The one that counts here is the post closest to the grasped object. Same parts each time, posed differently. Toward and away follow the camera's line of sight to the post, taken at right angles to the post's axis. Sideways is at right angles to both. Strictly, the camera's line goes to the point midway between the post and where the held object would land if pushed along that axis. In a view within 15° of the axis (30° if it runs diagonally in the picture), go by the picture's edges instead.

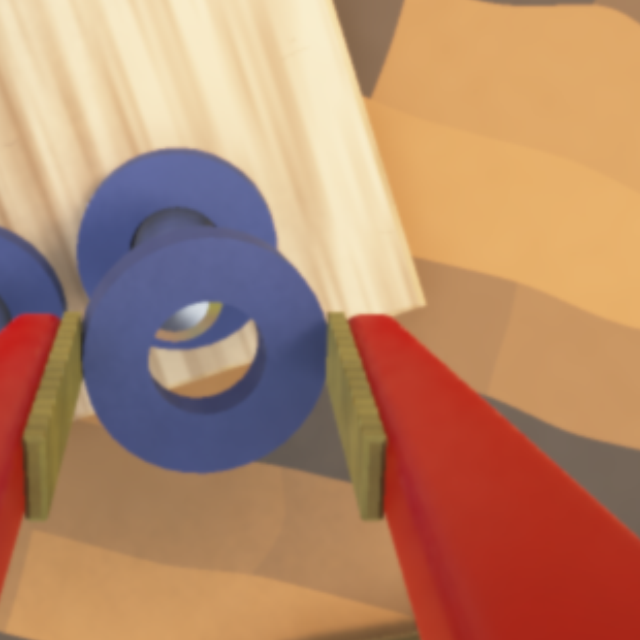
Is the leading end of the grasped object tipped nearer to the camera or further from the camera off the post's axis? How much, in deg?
1° nearer
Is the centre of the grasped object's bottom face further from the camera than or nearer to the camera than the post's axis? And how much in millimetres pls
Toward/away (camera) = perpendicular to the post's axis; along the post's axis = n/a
1.5 mm further
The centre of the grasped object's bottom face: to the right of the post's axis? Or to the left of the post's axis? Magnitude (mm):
3.3 mm right

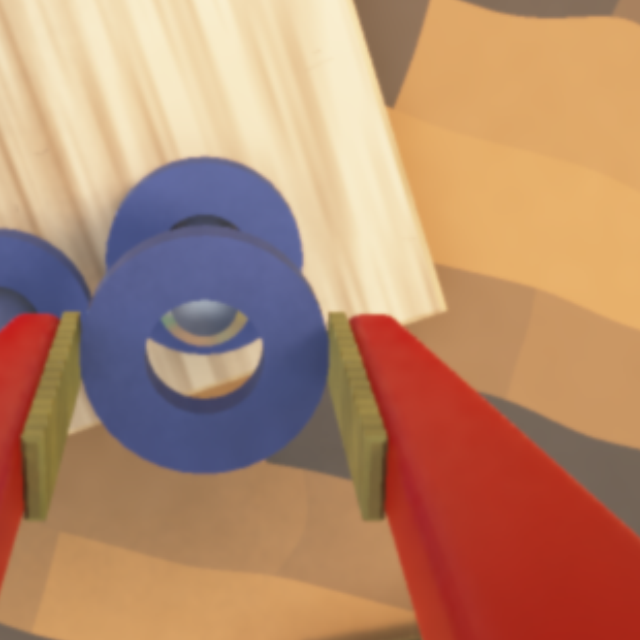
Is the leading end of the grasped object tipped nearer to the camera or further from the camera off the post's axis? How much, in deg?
0°
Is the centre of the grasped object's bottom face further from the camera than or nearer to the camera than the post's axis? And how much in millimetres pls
0.0 mm
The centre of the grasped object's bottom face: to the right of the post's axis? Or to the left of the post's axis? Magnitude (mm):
0.0 mm

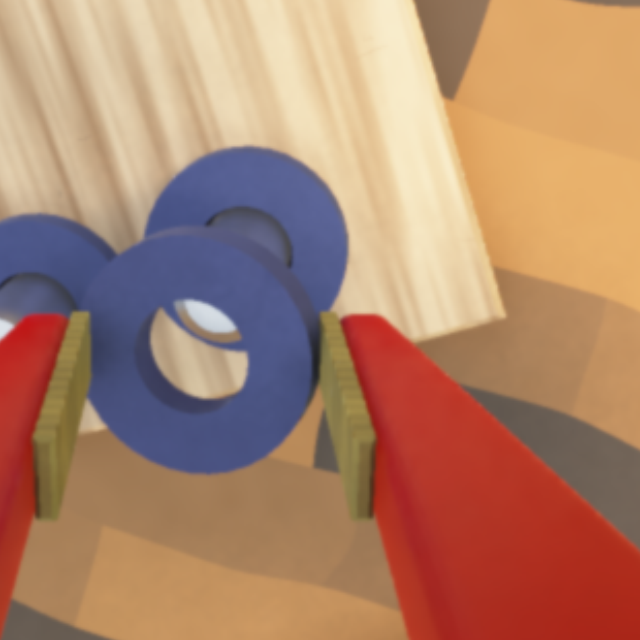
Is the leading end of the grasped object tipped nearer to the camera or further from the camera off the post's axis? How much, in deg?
4° nearer
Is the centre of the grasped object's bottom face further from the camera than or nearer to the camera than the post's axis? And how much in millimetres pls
2.4 mm further
